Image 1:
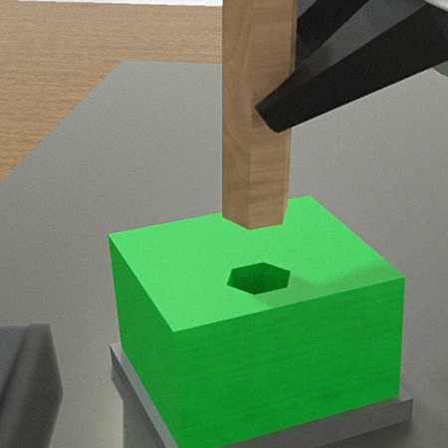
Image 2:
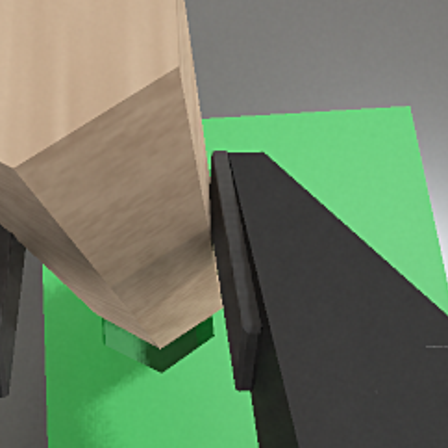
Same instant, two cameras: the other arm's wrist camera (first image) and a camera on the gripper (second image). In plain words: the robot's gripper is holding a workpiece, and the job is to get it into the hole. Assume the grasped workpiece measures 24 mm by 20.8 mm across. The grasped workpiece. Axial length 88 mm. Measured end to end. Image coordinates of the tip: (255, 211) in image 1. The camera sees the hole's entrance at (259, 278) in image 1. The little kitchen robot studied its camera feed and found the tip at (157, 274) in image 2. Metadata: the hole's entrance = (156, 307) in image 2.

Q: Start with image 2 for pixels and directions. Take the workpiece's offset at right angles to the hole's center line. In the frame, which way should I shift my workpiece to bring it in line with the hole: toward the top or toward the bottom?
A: bottom

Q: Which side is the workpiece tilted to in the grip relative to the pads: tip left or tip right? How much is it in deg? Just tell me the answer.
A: right, 8°

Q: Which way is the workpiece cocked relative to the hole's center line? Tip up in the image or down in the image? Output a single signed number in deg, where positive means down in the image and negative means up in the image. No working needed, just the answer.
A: 0

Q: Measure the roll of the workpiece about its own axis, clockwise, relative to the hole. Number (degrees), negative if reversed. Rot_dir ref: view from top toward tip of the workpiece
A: 3

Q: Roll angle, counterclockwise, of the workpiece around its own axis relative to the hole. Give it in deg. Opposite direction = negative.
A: -3

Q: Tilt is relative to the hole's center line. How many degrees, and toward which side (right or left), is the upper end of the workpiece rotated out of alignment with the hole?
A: 8° to the left

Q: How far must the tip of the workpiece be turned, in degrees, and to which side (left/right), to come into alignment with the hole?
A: 8 degrees, left
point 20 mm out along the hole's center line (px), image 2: (160, 287)
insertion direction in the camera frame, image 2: [-0.02, 0.37, 0.93]
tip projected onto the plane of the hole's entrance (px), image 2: (152, 303)
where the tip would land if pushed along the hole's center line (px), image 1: (257, 279)
